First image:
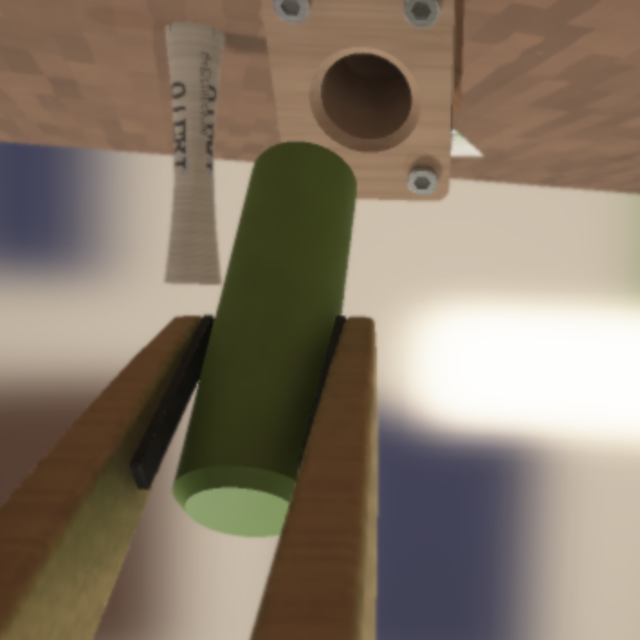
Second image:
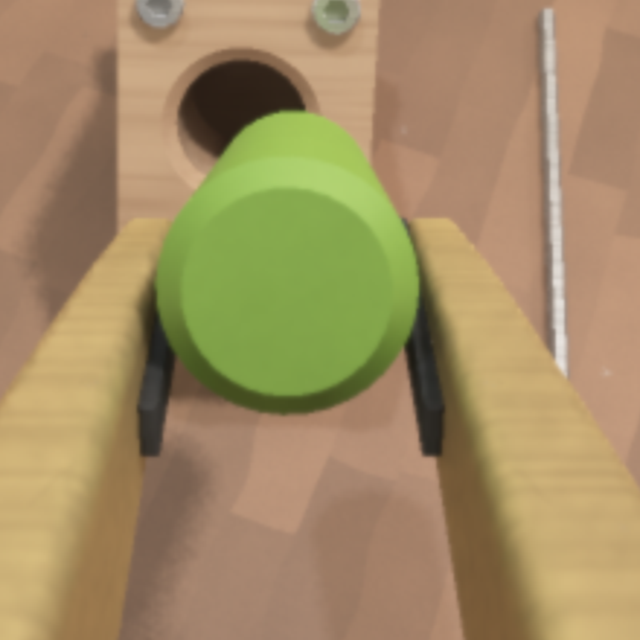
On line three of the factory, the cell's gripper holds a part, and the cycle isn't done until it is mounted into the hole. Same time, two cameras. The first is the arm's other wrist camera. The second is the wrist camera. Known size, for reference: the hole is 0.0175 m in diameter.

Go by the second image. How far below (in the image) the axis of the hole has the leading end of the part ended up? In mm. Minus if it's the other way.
0

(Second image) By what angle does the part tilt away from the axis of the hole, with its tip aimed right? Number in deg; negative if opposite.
1

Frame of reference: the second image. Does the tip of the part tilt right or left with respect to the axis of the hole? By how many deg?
1° right

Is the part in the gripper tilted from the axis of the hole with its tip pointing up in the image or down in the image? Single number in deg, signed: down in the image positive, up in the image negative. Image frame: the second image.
9

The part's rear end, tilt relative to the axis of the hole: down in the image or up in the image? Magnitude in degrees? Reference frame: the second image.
9° up

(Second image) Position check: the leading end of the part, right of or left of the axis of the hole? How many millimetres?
7 mm right

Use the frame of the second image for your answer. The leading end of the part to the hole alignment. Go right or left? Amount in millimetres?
7 mm left
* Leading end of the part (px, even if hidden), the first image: [306, 176]
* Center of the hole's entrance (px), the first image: [365, 102]
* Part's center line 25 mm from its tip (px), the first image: [285, 290]
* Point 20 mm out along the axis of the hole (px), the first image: [353, 155]
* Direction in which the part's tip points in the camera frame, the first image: [0.01, -0.80, 0.60]
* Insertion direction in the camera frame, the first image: [0.02, -0.69, 0.72]
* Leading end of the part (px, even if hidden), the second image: [294, 187]
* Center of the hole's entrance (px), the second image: [241, 127]
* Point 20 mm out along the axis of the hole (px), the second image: [235, 166]
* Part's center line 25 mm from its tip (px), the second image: [292, 217]
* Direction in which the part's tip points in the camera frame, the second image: [0.01, -0.10, 0.99]
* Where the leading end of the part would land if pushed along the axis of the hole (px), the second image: [293, 130]
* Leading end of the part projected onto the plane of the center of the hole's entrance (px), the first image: [329, 100]

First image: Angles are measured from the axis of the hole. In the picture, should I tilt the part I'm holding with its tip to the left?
No

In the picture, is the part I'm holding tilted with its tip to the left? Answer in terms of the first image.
Yes
